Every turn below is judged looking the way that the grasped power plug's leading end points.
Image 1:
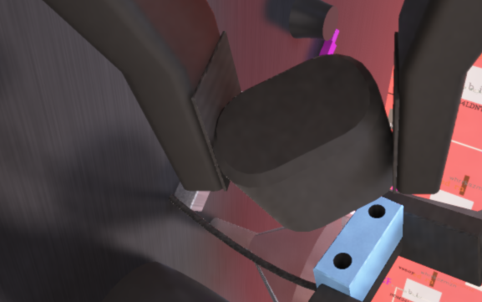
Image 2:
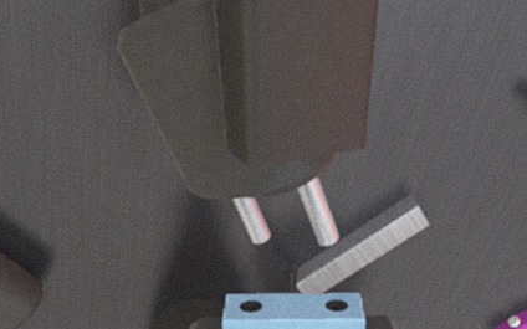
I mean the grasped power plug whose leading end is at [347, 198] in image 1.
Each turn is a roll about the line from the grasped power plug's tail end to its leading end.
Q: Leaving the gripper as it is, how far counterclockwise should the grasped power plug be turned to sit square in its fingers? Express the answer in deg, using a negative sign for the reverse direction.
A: -26

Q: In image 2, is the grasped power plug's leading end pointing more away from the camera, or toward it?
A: away

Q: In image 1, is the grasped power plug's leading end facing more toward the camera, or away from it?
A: away
